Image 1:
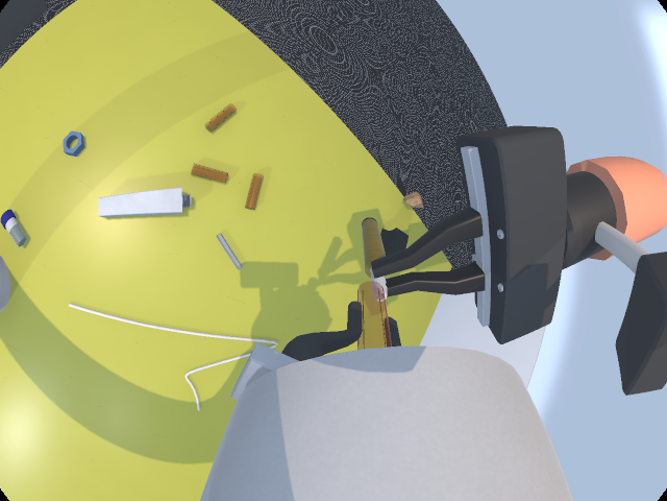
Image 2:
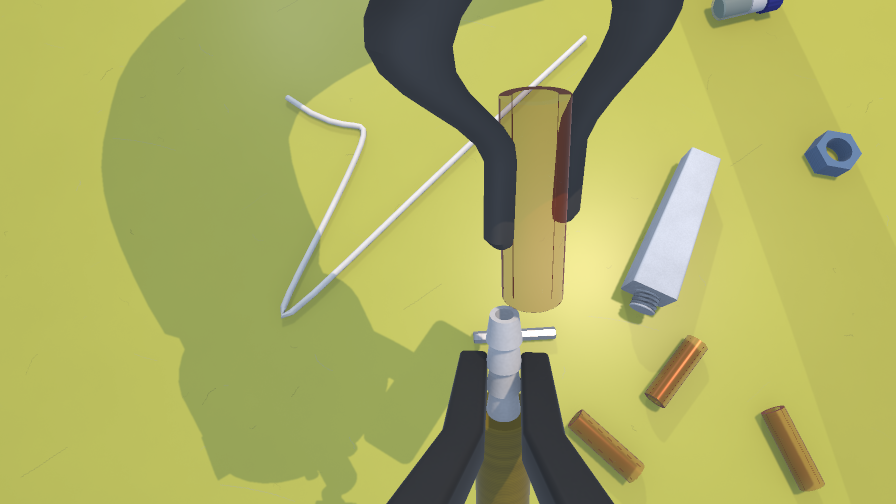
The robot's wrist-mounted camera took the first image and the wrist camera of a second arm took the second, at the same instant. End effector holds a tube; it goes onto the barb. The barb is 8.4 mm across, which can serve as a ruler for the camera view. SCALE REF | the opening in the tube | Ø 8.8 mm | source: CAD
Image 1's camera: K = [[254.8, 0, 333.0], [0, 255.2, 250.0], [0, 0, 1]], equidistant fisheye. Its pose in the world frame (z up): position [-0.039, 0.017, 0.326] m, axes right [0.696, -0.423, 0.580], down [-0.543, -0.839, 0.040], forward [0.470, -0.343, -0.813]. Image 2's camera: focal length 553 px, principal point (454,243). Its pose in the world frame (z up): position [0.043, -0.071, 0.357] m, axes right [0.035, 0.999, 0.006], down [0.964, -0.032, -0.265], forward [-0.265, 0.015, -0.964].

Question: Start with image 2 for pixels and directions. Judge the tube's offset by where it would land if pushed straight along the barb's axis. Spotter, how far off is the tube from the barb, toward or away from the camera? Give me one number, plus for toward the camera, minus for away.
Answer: -4.3 mm

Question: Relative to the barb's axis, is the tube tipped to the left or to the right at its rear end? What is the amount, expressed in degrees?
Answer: left, 1°
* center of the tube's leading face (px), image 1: (370,291)
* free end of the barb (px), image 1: (380,296)
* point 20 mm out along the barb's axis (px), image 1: (384,321)
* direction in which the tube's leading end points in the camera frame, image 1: [0.07, -0.45, 0.89]
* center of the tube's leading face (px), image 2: (532,295)
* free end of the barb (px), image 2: (504,314)
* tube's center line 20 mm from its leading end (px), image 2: (533,215)
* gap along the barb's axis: 2.3 mm
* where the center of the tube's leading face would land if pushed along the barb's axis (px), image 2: (531,304)
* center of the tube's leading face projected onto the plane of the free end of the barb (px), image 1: (370,289)

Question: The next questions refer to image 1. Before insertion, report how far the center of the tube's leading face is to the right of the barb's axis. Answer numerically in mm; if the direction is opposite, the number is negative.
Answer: -4.9

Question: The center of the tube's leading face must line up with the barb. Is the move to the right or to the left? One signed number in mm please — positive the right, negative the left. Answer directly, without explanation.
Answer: +4.9

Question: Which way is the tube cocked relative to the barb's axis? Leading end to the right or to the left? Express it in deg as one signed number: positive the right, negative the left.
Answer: 0
